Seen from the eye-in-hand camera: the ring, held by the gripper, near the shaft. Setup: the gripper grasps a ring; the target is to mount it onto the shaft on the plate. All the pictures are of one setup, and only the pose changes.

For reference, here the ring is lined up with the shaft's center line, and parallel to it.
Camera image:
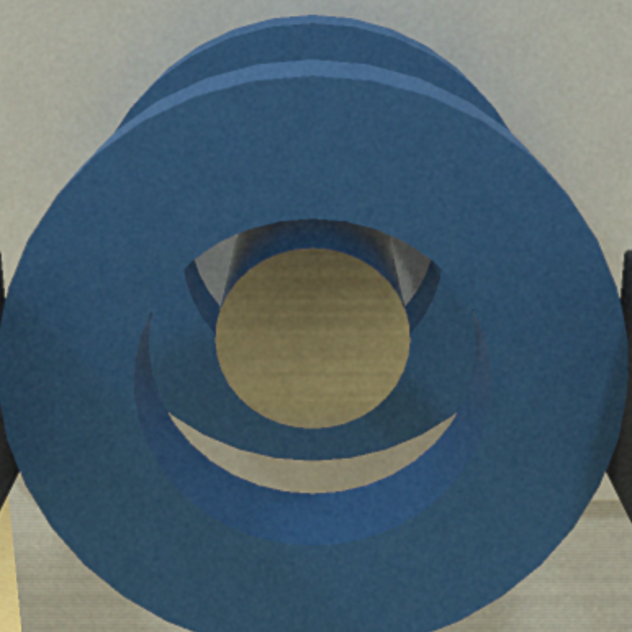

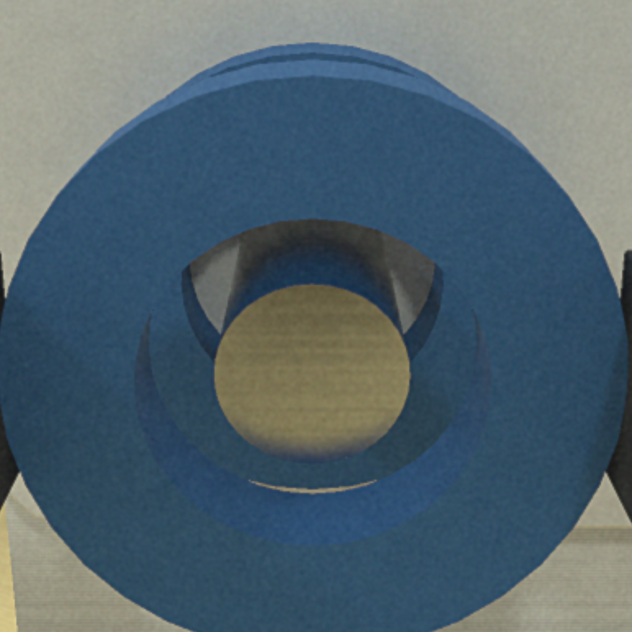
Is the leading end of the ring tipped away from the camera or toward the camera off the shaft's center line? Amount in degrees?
0°
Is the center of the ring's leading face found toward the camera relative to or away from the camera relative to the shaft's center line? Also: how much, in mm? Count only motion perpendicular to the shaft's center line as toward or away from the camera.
Toward, 2.8 mm
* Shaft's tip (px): [312, 376]
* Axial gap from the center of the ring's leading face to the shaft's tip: 0.2 mm

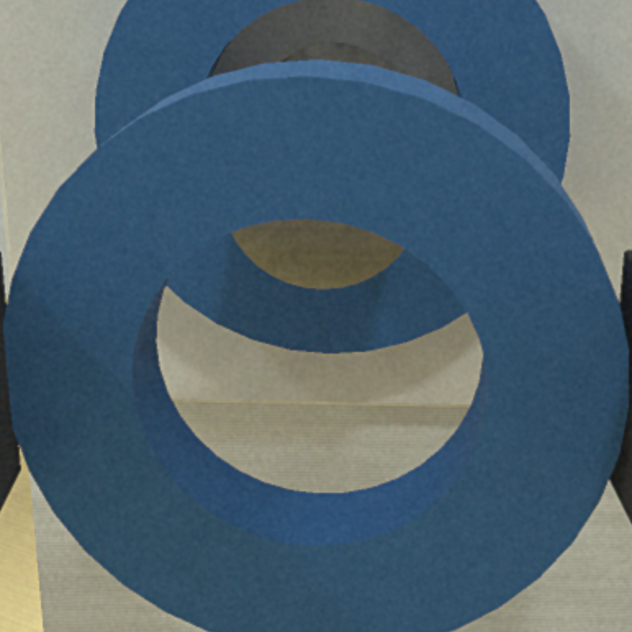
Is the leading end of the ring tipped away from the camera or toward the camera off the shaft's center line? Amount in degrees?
0°
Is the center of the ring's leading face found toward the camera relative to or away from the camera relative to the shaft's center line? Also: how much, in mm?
Away, 13.9 mm
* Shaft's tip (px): [322, 193]
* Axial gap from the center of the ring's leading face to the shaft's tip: 1.9 mm

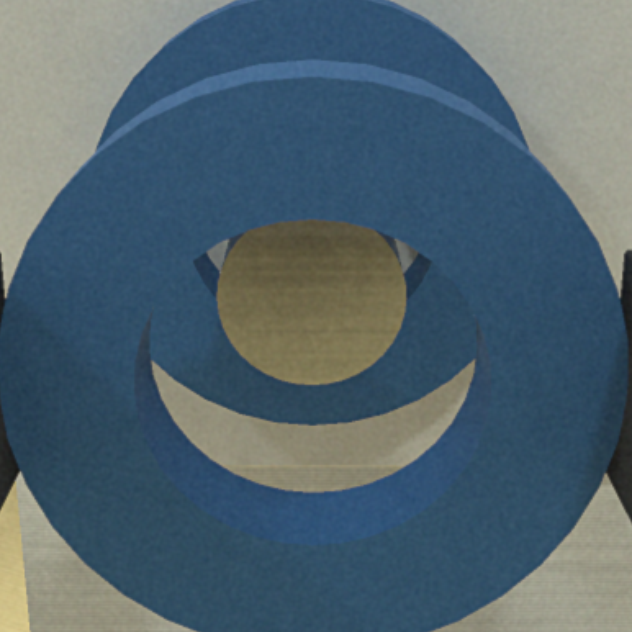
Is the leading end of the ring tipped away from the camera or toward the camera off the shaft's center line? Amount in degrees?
0°
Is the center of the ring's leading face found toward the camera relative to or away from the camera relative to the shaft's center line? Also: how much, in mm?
Away, 2.7 mm
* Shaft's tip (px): [311, 298]
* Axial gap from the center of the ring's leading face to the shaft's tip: 5.5 mm

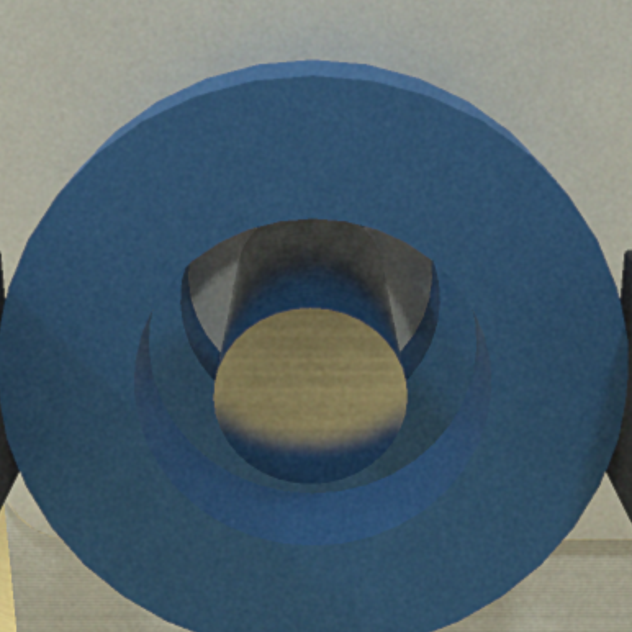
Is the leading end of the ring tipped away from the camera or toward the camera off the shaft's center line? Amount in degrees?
0°
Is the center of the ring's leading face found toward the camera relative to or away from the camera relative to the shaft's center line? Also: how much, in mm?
Toward, 5.3 mm
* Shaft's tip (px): [310, 398]
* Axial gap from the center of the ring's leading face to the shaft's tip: 0.7 mm

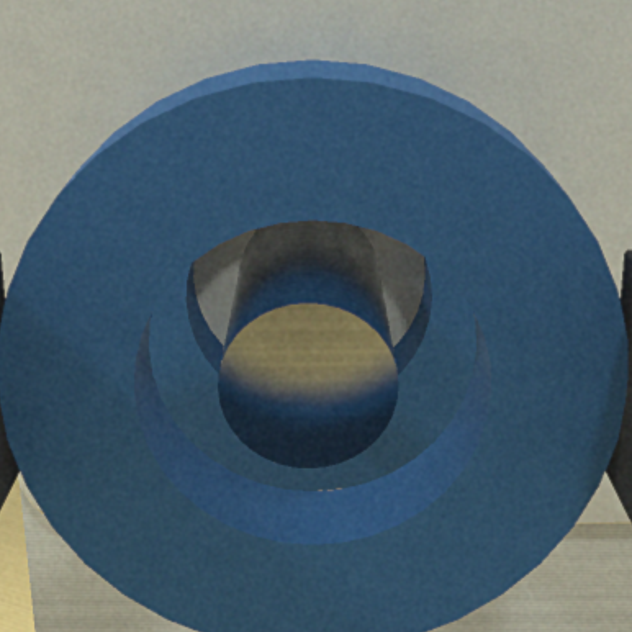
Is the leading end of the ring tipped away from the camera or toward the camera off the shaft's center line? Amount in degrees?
Toward, 1°
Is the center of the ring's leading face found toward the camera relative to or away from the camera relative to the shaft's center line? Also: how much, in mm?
Toward, 7.4 mm
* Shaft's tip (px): [308, 388]
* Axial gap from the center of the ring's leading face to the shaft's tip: 7.4 mm

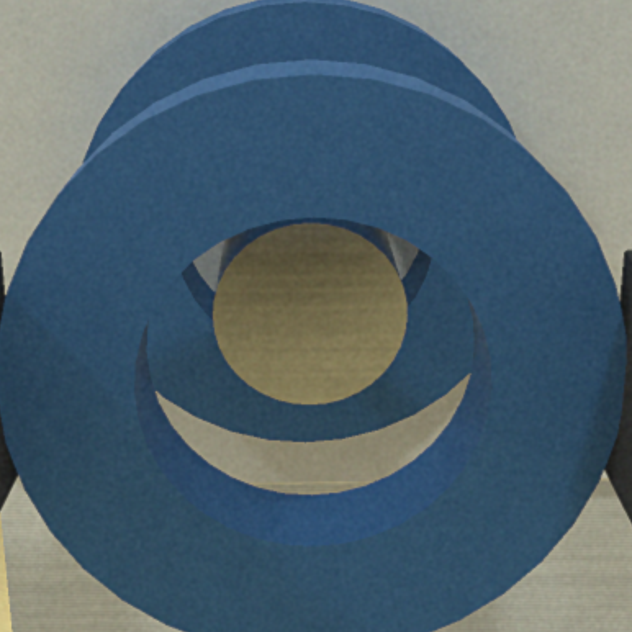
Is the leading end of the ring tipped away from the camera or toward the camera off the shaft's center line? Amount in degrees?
Away, 1°
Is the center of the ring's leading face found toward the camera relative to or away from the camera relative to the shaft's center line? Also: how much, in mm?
Away, 2.2 mm
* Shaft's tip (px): [310, 316]
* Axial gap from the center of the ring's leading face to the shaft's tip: 2.5 mm

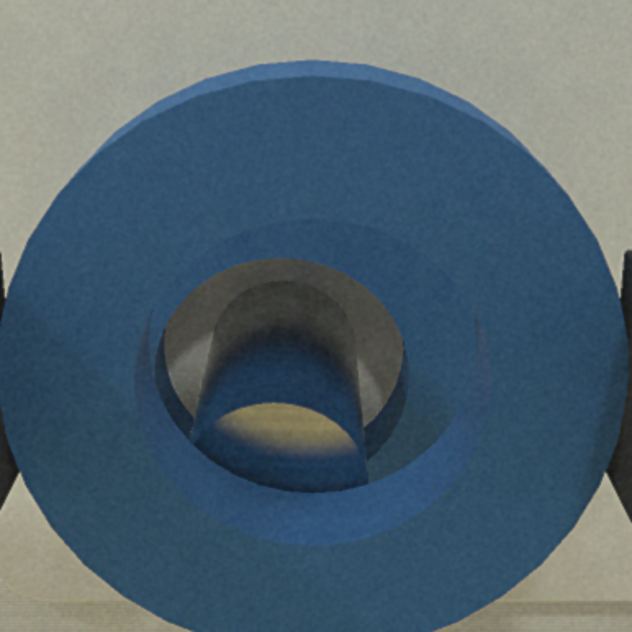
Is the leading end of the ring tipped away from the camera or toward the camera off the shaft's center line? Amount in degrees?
0°
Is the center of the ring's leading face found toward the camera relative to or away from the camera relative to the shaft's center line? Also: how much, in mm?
Toward, 14.7 mm
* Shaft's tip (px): [274, 488]
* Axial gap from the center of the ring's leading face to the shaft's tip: 0.4 mm
